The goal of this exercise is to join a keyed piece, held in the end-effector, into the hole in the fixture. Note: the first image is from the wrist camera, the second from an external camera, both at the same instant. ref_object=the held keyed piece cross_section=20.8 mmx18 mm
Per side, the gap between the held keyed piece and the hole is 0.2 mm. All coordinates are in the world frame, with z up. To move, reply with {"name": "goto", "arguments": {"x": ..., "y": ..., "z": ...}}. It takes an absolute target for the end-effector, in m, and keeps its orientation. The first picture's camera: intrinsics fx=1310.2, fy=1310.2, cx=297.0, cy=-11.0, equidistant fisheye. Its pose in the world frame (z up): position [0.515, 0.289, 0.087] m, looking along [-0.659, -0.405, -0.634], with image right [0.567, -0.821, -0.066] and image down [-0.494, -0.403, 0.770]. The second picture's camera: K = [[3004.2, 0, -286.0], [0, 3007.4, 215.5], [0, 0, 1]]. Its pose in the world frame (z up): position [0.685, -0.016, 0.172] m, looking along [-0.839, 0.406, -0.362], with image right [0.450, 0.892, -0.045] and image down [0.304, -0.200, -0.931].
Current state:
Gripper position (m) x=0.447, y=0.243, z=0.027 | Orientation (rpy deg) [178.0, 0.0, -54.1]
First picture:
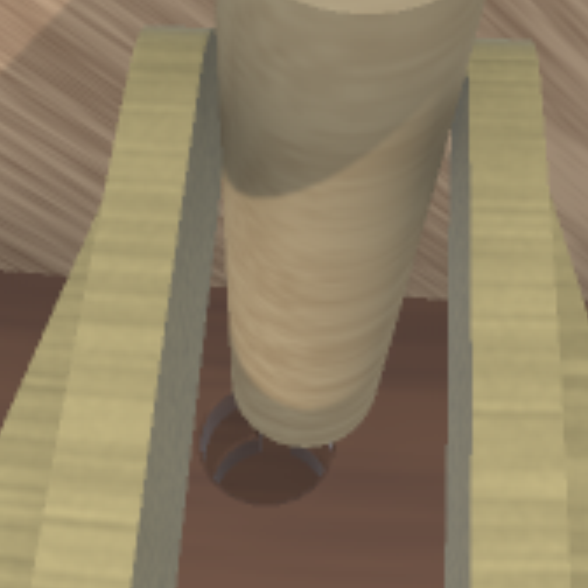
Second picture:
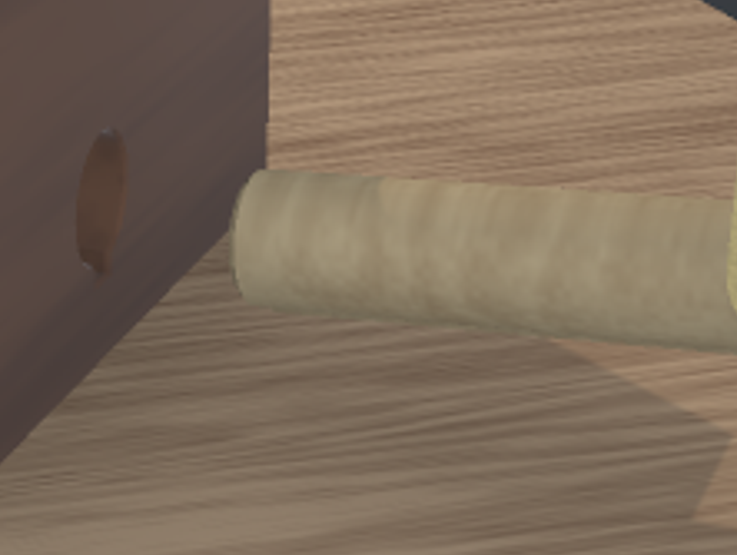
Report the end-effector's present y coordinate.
0.243

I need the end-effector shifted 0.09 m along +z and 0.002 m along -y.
{"name": "goto", "arguments": {"x": 0.447, "y": 0.241, "z": 0.117}}
